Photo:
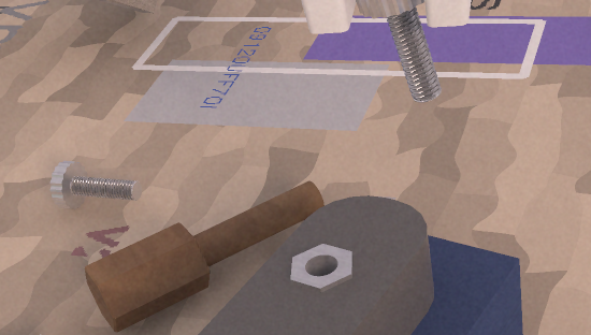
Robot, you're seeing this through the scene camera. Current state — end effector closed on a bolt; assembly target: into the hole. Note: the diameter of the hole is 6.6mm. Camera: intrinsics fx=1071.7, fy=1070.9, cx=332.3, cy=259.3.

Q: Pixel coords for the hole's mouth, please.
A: x=321, y=265
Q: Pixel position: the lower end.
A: x=427, y=94
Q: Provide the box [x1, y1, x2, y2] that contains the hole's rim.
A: [305, 254, 337, 276]
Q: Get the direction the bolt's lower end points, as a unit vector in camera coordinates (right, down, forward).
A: [0.32, 0.75, 0.57]
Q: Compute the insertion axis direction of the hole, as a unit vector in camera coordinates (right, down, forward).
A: [0.14, 0.77, 0.62]
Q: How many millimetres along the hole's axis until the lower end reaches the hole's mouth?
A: 24.8 mm
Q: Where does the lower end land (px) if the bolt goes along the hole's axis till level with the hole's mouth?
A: x=438, y=197
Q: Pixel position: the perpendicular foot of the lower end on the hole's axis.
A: x=301, y=162
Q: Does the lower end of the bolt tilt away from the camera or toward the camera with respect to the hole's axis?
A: toward
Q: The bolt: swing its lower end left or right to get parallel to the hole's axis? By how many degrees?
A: left, 10°
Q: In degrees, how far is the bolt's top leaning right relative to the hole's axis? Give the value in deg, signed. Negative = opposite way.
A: -10
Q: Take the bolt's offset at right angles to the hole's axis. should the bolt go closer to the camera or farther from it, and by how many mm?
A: closer to the camera, 16.7 mm
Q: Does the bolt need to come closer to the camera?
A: Yes.
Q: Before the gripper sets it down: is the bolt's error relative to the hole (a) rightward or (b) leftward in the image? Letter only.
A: a
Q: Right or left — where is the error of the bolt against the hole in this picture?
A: Right
